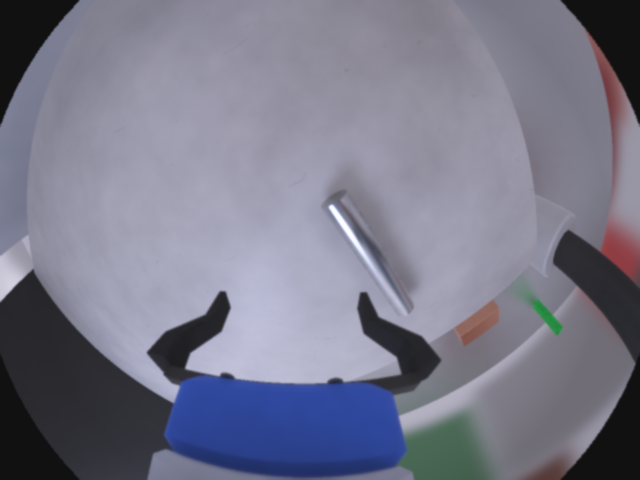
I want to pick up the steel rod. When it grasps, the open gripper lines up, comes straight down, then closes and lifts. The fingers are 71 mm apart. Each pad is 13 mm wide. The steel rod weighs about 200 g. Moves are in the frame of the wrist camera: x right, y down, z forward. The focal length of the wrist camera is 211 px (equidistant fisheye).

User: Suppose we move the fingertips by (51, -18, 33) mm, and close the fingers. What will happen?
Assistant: It's held firmly, and lifts cleanly.

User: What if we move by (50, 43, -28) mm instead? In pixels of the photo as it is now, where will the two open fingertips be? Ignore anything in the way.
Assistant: (318, 404) and (450, 381)

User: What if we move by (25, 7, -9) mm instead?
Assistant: (269, 321) and (406, 315)

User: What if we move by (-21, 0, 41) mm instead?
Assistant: (225, 283) and (319, 285)

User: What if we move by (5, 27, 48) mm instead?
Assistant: (262, 317) and (352, 316)

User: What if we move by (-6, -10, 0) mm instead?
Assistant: (218, 282) and (348, 284)

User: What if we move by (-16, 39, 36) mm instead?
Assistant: (233, 334) and (326, 337)

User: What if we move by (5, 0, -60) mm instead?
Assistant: (170, 350) and (412, 357)
